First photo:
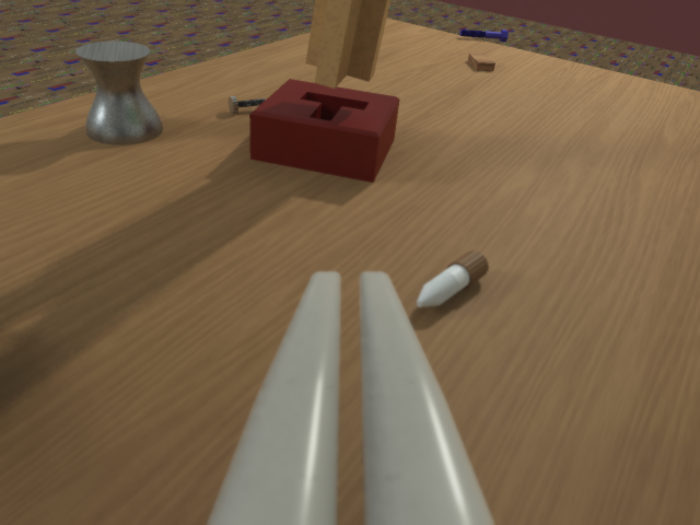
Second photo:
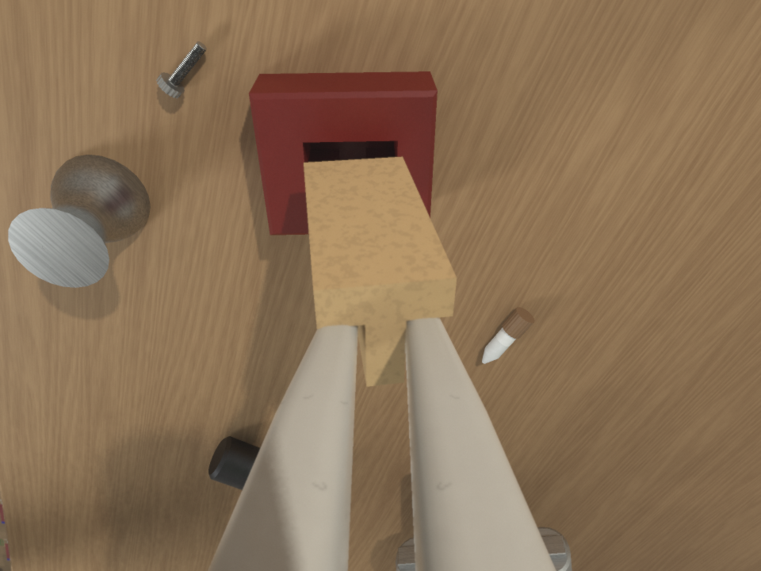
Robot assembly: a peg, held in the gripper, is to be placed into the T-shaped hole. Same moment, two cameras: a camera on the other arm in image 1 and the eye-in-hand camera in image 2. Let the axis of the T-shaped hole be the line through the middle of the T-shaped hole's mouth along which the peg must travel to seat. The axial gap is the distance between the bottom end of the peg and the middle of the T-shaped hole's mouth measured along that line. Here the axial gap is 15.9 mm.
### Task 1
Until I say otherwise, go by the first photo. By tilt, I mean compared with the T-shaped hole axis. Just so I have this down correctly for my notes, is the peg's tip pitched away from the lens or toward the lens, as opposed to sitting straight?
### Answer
Away
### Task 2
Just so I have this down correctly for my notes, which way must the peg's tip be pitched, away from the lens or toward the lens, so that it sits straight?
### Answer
Toward
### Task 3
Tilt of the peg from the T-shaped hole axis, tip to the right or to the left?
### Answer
left
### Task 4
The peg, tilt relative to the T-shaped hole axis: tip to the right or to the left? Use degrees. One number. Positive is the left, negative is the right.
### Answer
6
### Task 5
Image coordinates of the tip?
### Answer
(334, 75)
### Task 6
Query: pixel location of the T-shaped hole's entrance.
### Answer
(329, 107)
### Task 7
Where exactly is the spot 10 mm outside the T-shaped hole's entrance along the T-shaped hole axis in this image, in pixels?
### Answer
(330, 87)
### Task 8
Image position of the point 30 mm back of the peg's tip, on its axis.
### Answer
(346, 10)
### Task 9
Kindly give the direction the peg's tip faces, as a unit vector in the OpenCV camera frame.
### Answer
[-0.20, 0.78, 0.59]
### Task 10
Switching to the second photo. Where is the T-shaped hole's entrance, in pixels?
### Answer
(352, 185)
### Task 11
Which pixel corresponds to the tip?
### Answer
(354, 204)
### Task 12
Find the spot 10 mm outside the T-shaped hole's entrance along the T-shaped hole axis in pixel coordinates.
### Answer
(351, 197)
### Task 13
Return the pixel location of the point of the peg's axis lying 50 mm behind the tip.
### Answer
(374, 290)
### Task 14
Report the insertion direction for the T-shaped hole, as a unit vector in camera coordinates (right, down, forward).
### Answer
[-0.03, -0.60, 0.80]
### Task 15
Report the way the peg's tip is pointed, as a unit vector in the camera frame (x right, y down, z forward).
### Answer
[-0.15, -0.59, 0.79]
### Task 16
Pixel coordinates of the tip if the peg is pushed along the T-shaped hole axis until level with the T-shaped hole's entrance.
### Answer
(355, 183)
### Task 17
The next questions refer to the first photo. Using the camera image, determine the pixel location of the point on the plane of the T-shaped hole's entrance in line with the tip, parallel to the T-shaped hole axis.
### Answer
(332, 107)
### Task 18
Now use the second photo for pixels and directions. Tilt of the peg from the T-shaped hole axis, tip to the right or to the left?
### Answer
left
